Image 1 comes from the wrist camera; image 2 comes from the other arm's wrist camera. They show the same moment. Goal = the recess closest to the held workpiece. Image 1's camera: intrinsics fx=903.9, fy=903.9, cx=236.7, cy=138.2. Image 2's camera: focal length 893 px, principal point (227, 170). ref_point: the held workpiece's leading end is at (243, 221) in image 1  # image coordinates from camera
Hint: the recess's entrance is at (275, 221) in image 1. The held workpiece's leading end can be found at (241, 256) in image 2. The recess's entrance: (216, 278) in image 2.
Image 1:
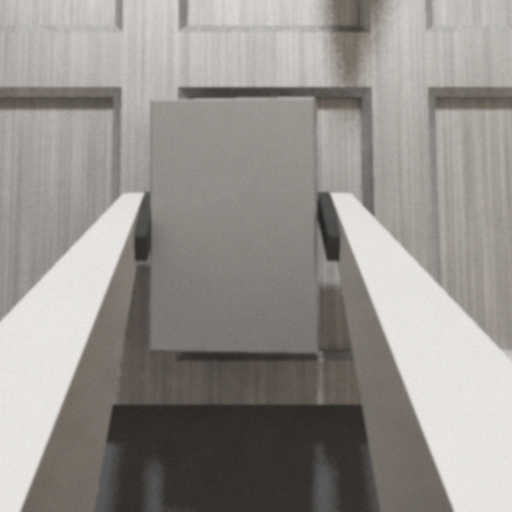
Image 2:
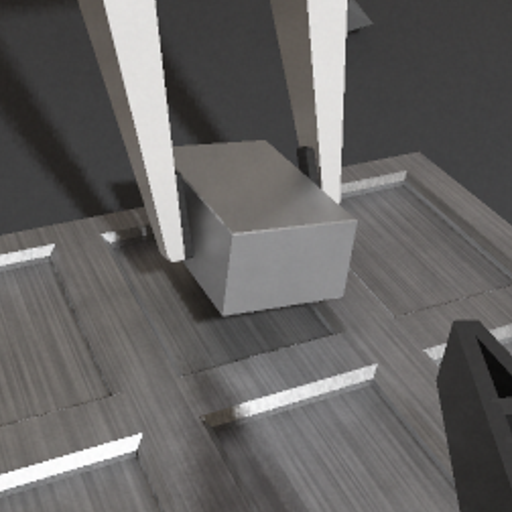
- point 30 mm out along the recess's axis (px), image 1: (282, 215)
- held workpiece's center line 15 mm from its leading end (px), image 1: (235, 223)
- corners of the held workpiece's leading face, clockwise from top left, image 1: (170, 109), (317, 107), (319, 336), (170, 334)
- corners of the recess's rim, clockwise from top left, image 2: (109, 236), (241, 209), (337, 327), (183, 369)
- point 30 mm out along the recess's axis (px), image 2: (219, 174)
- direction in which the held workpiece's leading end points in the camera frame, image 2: [-0.11, 0.91, 0.41]
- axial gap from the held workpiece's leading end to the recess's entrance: 4.9 mm
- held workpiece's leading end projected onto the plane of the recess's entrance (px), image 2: (240, 272)
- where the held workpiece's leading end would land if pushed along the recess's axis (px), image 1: (243, 222)
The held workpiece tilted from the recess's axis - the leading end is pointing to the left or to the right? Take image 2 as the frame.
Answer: left
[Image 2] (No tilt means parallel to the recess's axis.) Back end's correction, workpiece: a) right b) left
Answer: b
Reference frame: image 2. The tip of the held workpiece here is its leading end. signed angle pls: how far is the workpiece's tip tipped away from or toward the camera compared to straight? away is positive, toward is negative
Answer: -6°
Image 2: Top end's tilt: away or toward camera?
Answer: away
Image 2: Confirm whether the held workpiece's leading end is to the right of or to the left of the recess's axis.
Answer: right
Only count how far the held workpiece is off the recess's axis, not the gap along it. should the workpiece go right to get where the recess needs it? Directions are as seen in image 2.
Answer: no
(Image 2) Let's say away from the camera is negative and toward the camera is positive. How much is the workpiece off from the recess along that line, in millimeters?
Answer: -3.0 mm
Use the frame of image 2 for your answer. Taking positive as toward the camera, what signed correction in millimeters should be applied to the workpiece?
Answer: +3.0 mm
